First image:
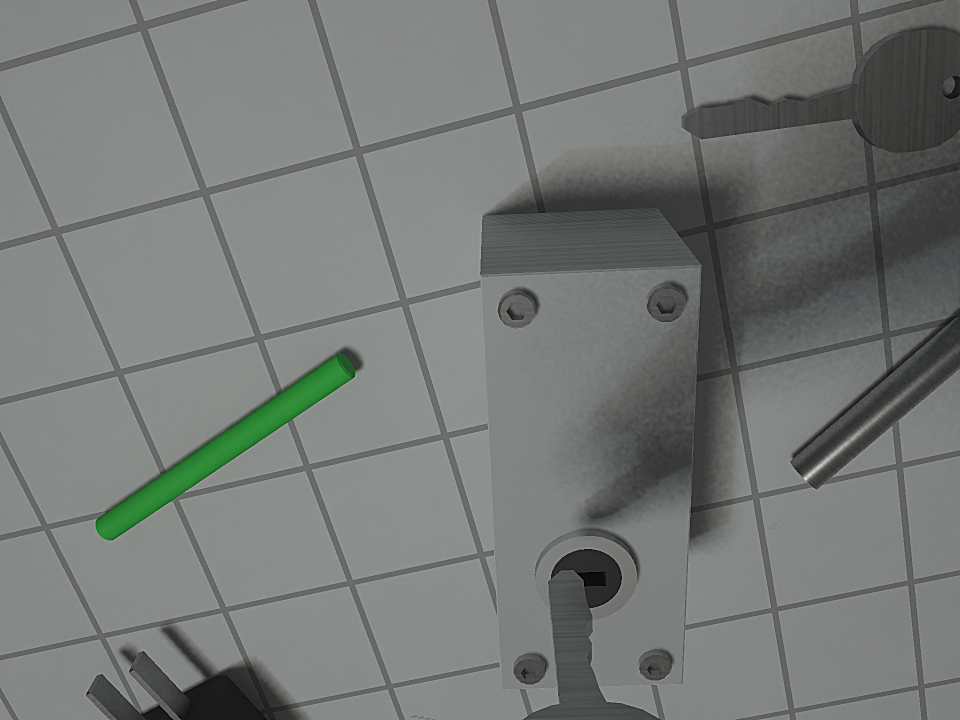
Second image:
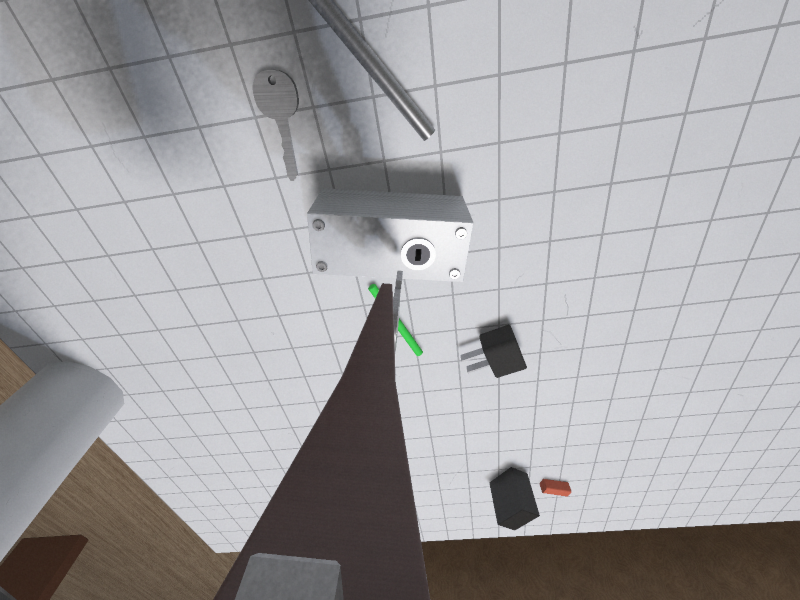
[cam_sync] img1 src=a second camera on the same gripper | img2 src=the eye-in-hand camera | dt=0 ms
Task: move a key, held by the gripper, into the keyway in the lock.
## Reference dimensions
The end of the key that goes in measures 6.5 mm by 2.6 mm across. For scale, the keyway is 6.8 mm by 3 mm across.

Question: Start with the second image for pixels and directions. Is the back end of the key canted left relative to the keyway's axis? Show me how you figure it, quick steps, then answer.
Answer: Tip at (400, 272)
30 mm back along its center line: (395, 307)
If it were straight, that would be at (399, 307)
The difference has a component of 3.9 px left
At about 2.37 px/mm, that's 3.9 / 2.37 = 1.6 mm
Its back end leans asin(1.6 / 30) = 3° that way, so its tip points right
So: yes
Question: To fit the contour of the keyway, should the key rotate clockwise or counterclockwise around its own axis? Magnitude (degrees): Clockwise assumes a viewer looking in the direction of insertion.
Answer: 0°
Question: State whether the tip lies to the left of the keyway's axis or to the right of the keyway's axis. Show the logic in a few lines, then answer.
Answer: Tip at (400, 272), keyway at (418, 254)
Gap along the axis ≈ 11.7 mm
Pushed straight in, it lands at (400, 261)
Its miss has a component of 17.9 px left
Scale that way ≈ 1.94 px/mm
Offset = 17.9 / 1.94 = 9.2 mm
So: left
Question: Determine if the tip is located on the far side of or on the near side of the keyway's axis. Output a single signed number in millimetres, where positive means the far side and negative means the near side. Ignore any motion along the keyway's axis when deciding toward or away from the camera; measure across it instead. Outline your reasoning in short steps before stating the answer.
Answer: The second image: tip at (400, 272), keyway at (418, 254)
The first image: tip at (567, 577), keyway at (586, 579)
Let g be the gap along the axis, d the offset away from the second image's camera, and s the offset to the right in the second image
s ≈ -9.2 mm
In the second image it looks 7.8 mm out along the axis: 0.45 g + 0.89 d + 0.05 s = 7.8
In the first image it looks -0.7 mm out along the axis: 0.59 g - 0.03 d + 0.81 s = -0.7
Solving: g = 11.6 mm, d = 3.4 mm
So: 3.4
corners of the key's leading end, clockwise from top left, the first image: (561, 570), (573, 570), (573, 584), (561, 584)
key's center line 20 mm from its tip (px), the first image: (578, 656)
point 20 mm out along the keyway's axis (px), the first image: (598, 656)
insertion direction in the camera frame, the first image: [0.01, -0.38, 0.93]
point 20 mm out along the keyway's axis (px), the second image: (419, 274)
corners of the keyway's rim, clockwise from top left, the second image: (415, 248), (421, 249), (420, 261), (414, 260)
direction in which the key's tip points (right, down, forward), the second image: [0.07, -0.56, 0.83]
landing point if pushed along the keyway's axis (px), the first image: (562, 536)
